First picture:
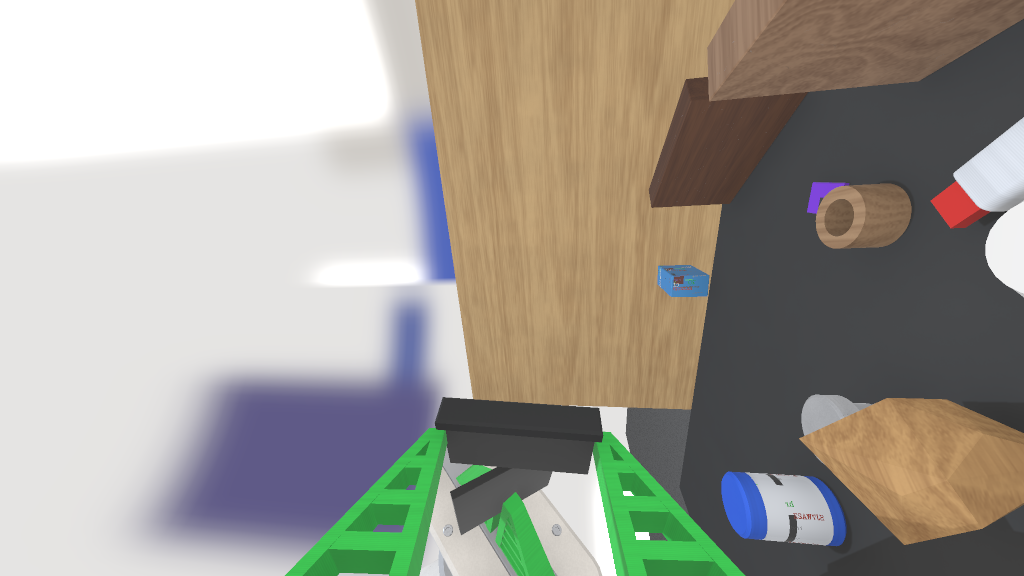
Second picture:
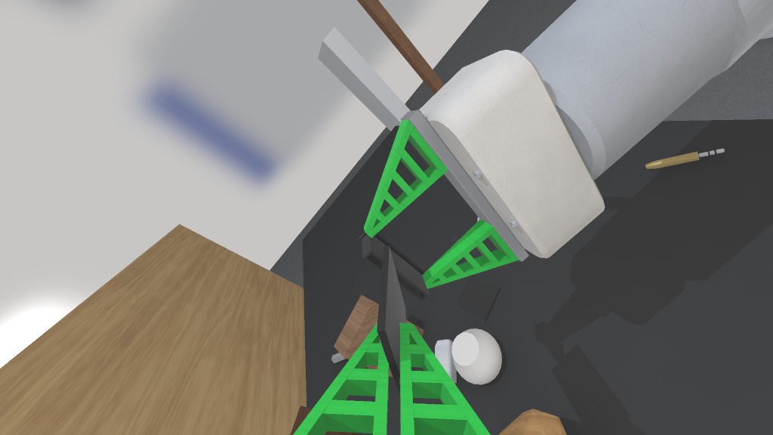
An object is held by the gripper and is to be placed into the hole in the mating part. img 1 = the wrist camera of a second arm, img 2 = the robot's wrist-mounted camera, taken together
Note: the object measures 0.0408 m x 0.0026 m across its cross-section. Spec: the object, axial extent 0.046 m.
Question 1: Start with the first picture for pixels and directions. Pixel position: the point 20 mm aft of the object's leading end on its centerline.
(507, 485)
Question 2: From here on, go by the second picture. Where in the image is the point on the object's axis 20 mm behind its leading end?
(395, 311)
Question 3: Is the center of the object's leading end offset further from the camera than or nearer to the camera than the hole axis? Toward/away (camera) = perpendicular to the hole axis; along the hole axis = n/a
nearer
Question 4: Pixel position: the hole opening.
(398, 278)
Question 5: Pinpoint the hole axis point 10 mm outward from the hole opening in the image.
(401, 291)
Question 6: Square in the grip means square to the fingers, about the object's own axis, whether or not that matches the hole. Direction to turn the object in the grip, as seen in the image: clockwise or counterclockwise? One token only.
clockwise
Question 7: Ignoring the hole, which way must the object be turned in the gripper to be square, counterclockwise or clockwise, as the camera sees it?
It must be turned clockwise in the gripper.
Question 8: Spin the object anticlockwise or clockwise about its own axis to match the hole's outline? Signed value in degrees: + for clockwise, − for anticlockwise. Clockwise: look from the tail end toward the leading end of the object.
-32
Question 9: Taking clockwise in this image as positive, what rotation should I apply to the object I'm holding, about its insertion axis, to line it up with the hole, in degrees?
-32°
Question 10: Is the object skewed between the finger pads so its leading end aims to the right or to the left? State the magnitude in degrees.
0°
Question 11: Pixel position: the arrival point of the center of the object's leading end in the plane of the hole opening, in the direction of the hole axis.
(394, 275)
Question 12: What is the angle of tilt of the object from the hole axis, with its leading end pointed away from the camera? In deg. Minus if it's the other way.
-1
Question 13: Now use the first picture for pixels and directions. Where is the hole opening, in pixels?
(518, 459)
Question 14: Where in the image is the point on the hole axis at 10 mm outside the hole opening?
(518, 475)
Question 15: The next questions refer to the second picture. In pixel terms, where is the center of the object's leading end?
(395, 279)
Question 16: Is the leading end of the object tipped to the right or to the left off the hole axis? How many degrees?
9° right
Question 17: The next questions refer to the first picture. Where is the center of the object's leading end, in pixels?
(509, 464)
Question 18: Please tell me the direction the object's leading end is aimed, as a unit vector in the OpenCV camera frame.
[0.04, -0.74, -0.67]
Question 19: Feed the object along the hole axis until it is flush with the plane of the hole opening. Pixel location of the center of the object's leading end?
(509, 459)
